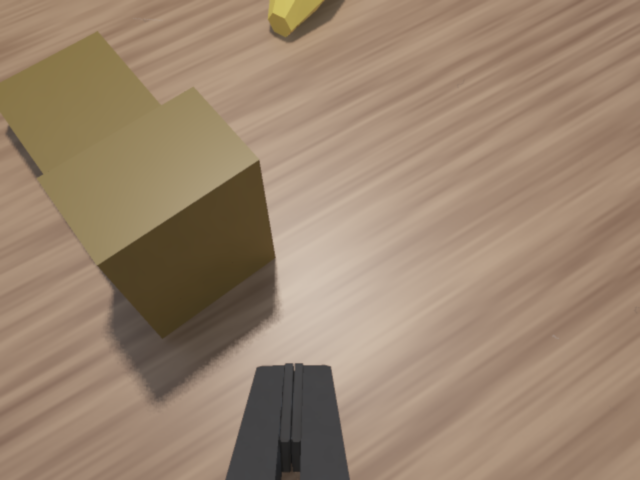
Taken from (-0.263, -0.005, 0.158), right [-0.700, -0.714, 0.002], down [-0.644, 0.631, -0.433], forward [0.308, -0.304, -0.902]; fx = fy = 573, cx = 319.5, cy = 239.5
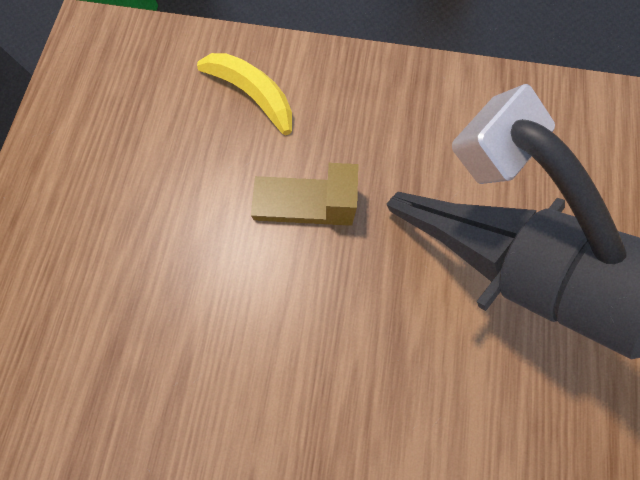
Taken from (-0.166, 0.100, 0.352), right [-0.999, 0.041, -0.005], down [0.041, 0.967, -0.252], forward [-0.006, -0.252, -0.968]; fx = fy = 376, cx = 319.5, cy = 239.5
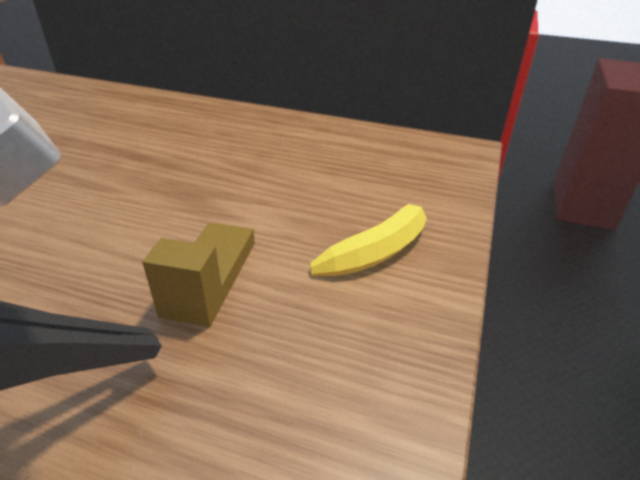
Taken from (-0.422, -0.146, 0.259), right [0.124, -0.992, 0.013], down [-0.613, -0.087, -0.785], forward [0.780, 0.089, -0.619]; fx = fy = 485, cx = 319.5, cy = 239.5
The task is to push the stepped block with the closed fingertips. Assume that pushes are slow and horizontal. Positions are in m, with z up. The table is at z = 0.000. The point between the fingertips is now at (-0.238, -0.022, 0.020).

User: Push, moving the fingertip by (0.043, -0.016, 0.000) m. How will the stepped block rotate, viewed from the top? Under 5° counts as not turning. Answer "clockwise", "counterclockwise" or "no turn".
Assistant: counterclockwise
